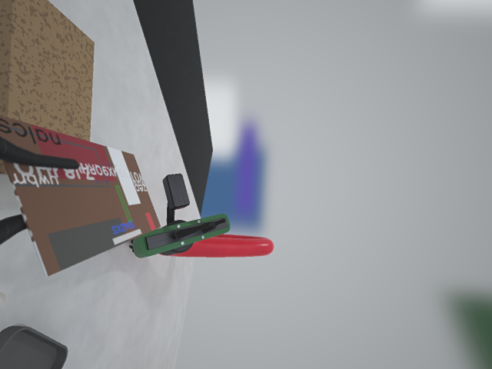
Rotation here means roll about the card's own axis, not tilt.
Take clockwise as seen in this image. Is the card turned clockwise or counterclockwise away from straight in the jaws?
counterclockwise

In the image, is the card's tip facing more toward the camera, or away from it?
away

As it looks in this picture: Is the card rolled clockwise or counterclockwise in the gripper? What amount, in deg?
20° counterclockwise
